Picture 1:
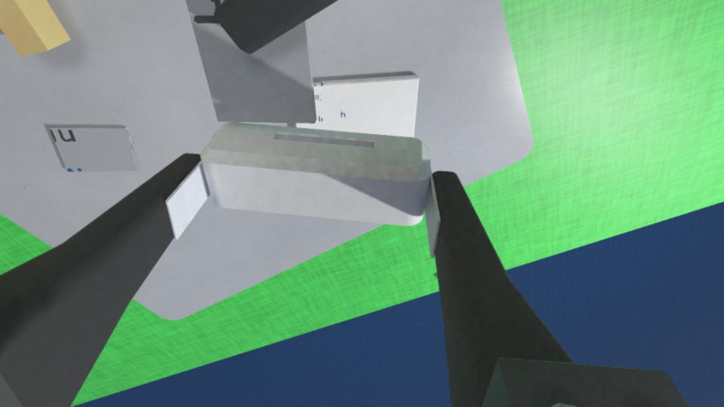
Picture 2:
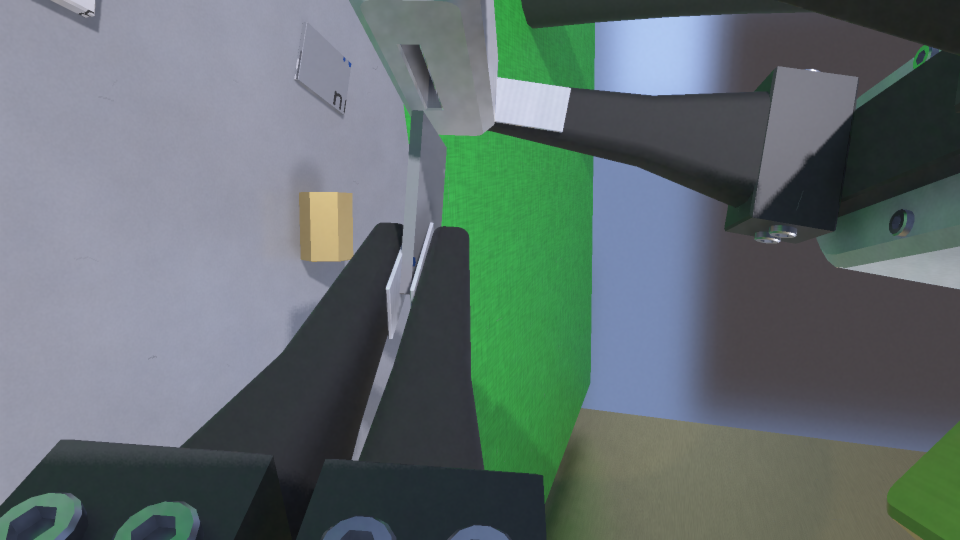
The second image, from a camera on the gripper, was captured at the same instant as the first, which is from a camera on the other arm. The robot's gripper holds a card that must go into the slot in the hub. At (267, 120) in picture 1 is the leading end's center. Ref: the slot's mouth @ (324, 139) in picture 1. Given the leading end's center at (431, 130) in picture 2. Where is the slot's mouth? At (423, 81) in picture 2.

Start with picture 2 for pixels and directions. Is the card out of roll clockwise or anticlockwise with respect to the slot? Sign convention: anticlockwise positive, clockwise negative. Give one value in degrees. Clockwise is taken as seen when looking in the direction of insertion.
2
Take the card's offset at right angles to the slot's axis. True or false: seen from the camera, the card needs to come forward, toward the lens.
True
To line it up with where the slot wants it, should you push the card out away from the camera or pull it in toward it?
Pull in
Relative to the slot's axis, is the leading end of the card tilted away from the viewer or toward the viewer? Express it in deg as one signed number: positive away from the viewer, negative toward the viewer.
-3
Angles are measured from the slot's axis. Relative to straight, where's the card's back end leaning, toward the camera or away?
It's leaning away from the camera.
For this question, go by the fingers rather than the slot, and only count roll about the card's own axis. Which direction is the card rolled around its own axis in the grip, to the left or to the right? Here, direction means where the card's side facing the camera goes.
left
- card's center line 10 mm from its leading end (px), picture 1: (260, 81)
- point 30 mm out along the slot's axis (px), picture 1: (320, 9)
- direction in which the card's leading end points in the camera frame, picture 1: [0.02, 0.77, 0.63]
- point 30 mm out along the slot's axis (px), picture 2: (411, 257)
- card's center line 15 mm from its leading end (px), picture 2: (425, 206)
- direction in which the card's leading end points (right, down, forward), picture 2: [0.07, -1.00, 0.03]
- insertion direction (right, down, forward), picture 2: [0.06, -0.99, 0.09]
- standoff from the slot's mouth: 3 mm
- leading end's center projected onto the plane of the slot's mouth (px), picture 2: (432, 113)
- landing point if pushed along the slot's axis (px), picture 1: (268, 133)
